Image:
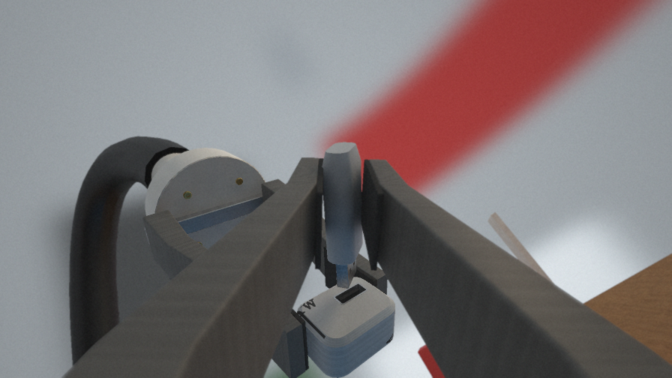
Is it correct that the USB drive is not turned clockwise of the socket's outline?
Yes

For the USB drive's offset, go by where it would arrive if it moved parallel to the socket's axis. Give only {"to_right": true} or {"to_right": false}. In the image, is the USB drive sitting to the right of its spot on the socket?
{"to_right": false}

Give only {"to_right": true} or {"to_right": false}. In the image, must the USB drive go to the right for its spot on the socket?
{"to_right": true}

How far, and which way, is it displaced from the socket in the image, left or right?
1 mm left

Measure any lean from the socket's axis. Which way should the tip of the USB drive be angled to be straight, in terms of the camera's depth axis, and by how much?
Away from the camera, 2°

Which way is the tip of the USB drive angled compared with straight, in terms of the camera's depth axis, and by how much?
Toward the camera, 2°

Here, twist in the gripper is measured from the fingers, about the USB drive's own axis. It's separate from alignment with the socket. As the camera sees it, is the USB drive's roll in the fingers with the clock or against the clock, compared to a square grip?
with the clock

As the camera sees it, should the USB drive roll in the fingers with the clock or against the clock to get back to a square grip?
against the clock

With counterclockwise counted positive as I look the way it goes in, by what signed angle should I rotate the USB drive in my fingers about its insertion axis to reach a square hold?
19°

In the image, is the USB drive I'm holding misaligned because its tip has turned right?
Yes

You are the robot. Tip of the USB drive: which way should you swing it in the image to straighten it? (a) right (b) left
b
